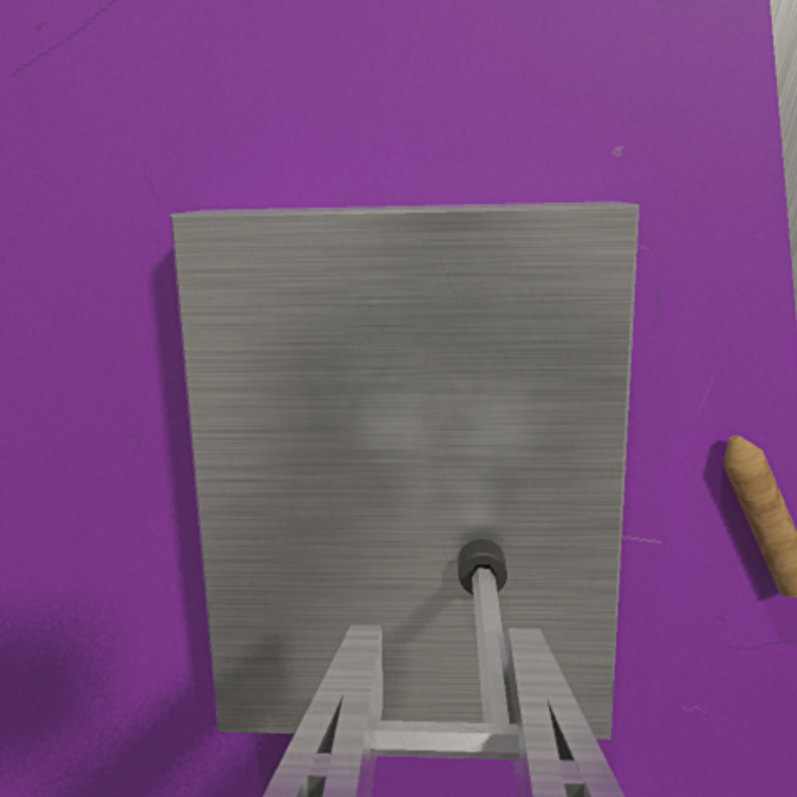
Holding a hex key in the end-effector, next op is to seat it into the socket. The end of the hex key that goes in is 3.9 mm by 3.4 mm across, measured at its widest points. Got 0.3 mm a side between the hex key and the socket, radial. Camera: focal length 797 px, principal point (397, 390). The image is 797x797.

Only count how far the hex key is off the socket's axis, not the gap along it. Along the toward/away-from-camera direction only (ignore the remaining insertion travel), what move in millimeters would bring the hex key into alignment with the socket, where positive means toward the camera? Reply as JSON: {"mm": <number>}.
{"mm": -1}
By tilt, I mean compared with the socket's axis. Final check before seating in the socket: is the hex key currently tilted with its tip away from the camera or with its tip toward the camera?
It is tilted with its tip 2° away from the camera.
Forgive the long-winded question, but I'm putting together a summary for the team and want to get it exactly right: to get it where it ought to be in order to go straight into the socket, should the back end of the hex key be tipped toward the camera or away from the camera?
Away
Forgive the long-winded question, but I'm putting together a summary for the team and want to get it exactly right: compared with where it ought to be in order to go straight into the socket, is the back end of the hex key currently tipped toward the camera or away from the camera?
Toward
